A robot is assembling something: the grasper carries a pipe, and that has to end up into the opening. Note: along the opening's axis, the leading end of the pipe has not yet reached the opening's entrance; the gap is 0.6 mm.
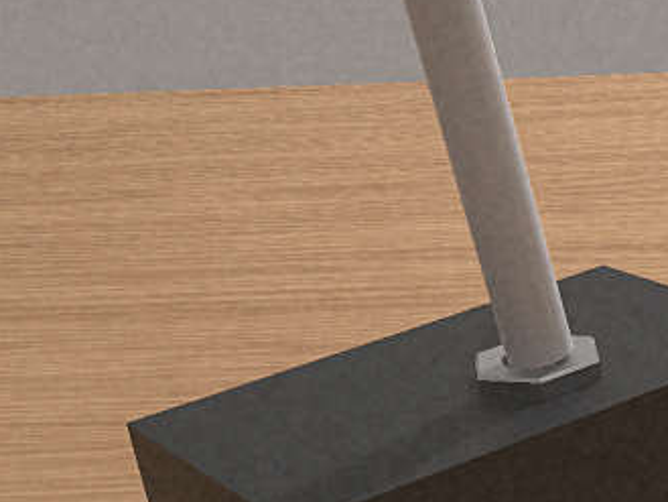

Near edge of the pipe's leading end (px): x=542, y=366
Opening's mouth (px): x=536, y=355
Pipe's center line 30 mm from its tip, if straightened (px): x=499, y=95
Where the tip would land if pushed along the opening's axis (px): x=541, y=358
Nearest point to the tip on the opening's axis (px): x=535, y=350
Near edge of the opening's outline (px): x=538, y=367
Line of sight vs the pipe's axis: 69°
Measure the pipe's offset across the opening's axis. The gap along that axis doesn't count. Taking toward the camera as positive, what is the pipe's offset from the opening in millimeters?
1 mm
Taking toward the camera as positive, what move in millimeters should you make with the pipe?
-1 mm
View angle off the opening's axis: 70°
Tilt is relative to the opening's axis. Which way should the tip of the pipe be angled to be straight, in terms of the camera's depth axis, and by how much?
Toward the camera, 2°
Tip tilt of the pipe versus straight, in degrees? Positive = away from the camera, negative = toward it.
+2°
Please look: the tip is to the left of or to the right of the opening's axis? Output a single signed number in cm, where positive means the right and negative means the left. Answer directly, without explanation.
0.1
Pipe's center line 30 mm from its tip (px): x=471, y=103
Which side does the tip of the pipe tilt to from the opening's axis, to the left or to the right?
Right
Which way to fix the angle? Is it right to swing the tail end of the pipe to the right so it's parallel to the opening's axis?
Yes
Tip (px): x=540, y=354
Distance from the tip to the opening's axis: 0.1 cm
